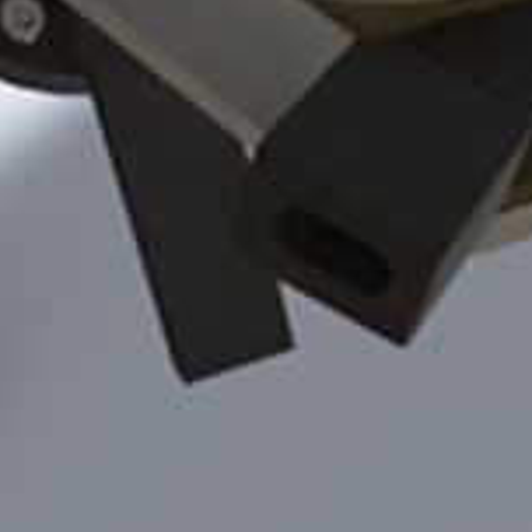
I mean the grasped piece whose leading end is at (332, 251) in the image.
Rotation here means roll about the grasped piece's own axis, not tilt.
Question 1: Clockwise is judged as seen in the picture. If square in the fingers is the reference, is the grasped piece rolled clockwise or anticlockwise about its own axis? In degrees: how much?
clockwise, 30.7°
